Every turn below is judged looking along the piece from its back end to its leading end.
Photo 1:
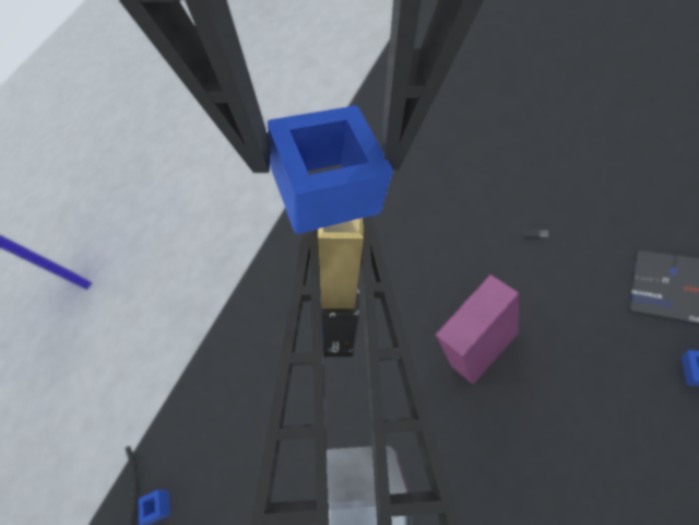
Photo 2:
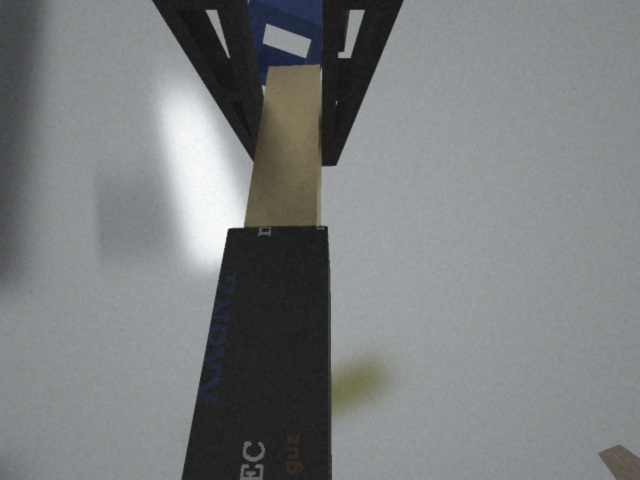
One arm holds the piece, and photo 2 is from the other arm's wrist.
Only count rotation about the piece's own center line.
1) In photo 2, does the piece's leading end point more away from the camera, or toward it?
Toward

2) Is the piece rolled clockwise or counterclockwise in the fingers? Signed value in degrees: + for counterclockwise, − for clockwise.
20
